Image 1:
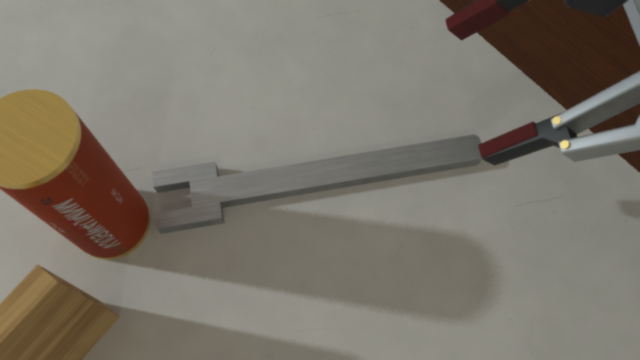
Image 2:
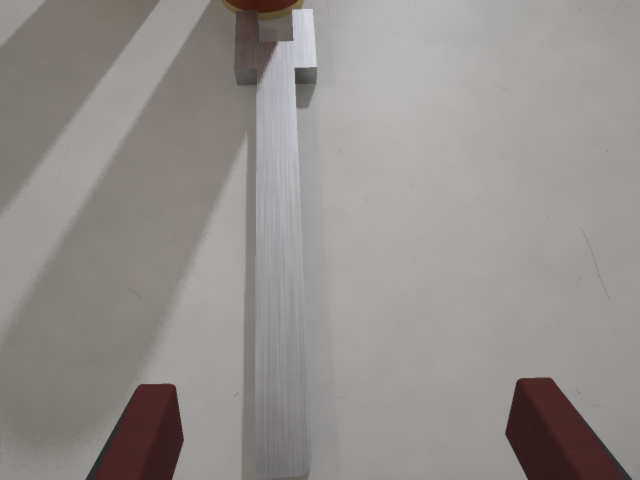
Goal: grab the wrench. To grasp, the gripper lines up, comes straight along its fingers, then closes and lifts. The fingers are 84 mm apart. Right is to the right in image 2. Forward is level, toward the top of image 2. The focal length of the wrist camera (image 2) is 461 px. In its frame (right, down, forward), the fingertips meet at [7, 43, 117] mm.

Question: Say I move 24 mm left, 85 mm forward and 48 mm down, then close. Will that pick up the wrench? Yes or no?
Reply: Yes

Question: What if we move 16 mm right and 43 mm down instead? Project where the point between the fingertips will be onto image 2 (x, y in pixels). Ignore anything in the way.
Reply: [383, 424]

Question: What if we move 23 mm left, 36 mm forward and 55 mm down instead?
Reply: [277, 330]

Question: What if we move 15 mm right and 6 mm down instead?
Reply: [399, 412]
